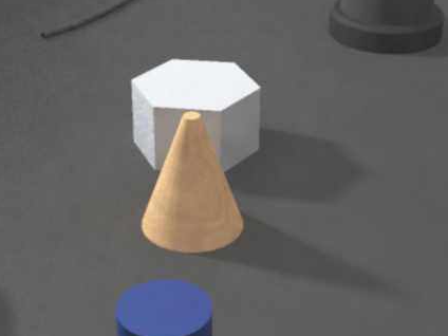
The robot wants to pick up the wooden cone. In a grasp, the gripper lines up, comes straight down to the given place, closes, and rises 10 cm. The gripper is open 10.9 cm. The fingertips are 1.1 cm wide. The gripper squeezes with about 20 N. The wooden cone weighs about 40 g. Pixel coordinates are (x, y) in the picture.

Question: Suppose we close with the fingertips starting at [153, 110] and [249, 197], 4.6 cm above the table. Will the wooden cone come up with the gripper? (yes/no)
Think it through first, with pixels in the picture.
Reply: Way in: clear.
The fingers overlap it by 2.2 cm from their tips.
Width at the pads: 2.2 cm
Once gripped, the pads press on it about 20° from head-on.
Weight: about 40 g
Center of mass: [192, 193], 0.3 cm horizontally from the middle of where it's gripped
The pads can hold that.
Answer: yes
